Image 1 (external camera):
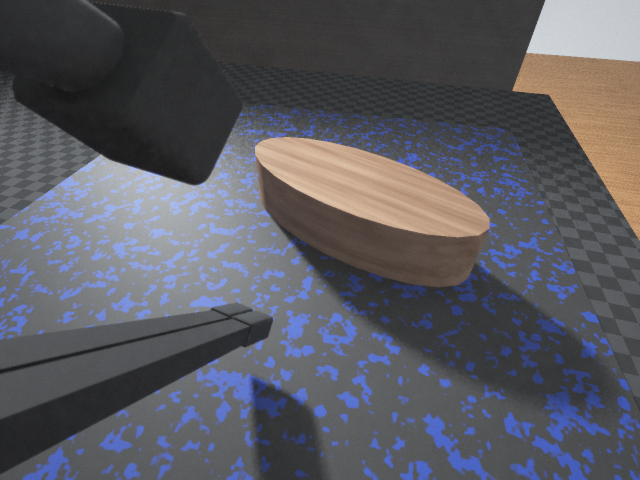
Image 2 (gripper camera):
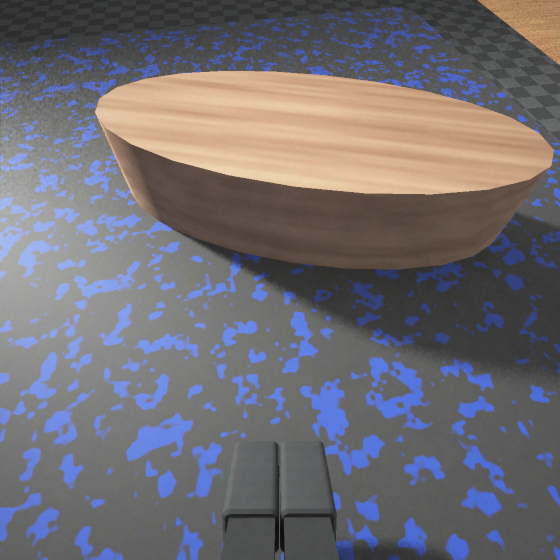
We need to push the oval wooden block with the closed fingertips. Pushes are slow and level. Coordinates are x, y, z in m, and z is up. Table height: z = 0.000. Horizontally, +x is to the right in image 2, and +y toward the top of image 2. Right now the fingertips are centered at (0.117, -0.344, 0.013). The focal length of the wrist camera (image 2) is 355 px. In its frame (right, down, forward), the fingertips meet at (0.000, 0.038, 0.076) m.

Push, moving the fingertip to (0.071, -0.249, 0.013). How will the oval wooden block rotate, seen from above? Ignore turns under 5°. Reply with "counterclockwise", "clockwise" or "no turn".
clockwise

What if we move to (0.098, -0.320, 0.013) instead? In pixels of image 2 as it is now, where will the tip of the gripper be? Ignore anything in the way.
(205, 349)

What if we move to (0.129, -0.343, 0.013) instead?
(336, 450)
